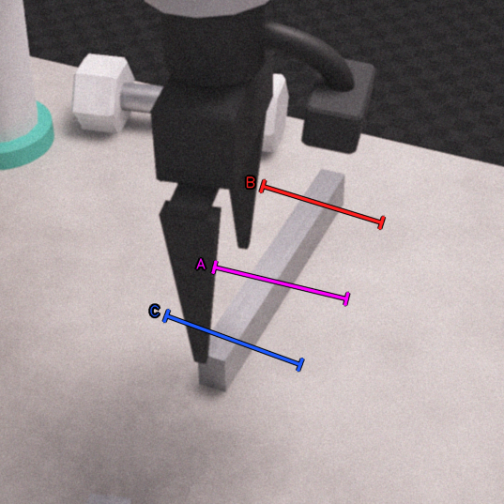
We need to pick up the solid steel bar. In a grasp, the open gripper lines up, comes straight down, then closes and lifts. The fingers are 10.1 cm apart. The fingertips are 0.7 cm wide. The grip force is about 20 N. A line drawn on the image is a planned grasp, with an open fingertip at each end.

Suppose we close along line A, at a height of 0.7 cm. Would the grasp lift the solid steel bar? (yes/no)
yes
